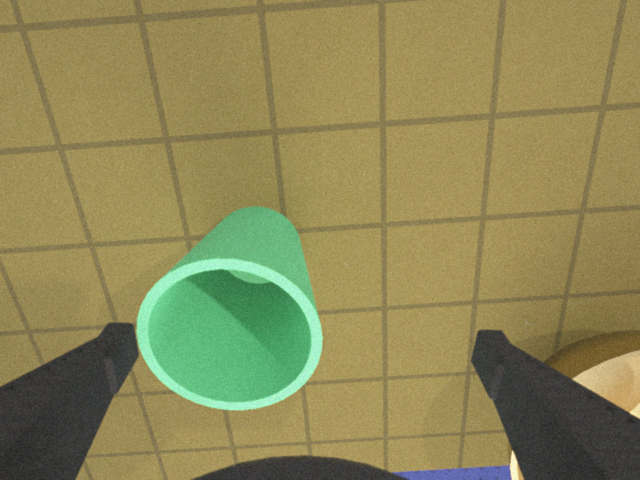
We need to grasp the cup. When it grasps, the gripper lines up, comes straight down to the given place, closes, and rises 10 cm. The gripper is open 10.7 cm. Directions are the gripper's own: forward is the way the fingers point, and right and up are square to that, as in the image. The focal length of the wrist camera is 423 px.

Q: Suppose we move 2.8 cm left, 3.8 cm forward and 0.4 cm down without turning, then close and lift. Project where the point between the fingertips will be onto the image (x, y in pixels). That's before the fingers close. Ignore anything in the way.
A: [239, 291]

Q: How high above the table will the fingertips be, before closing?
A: 3.7 cm

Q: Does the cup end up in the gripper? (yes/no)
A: yes

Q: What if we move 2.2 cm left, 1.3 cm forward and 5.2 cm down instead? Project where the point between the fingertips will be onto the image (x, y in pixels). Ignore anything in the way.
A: [248, 429]

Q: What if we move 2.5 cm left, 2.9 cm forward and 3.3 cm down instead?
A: [245, 363]

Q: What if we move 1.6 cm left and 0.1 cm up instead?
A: [255, 338]

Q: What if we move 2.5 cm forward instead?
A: [308, 300]

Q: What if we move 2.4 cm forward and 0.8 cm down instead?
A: [307, 320]

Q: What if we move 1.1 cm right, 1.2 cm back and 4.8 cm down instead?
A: [335, 479]

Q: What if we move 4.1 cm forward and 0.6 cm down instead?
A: [308, 292]

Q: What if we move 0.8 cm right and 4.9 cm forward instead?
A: [327, 270]
